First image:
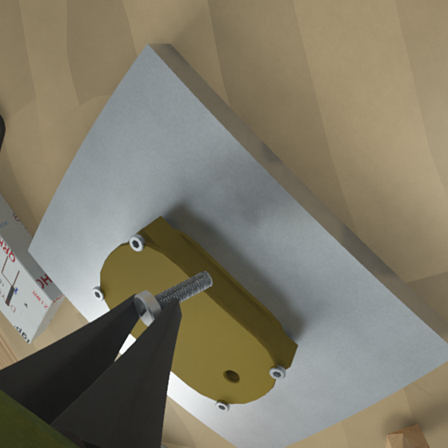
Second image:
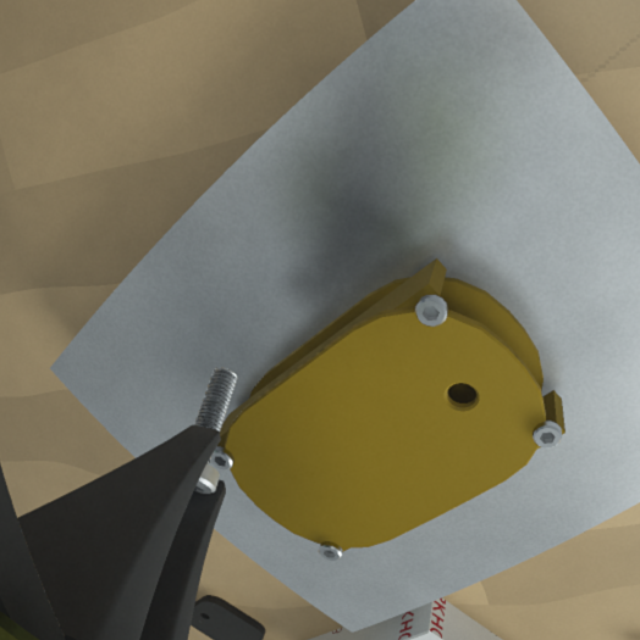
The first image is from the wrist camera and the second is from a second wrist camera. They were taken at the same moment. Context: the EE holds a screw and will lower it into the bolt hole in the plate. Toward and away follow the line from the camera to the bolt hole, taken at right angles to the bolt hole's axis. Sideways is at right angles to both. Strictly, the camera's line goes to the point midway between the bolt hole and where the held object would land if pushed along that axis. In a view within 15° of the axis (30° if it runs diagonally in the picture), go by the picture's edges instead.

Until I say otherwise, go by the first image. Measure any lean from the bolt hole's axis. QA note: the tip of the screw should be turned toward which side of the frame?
Left
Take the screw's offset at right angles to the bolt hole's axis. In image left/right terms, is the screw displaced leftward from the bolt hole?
Yes
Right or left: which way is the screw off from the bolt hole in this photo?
It's off to the left.
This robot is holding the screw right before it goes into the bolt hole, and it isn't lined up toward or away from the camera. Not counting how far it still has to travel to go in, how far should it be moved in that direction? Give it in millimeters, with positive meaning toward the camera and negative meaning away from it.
-38 mm
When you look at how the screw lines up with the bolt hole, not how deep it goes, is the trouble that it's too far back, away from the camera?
No
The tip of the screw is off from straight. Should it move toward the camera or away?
away
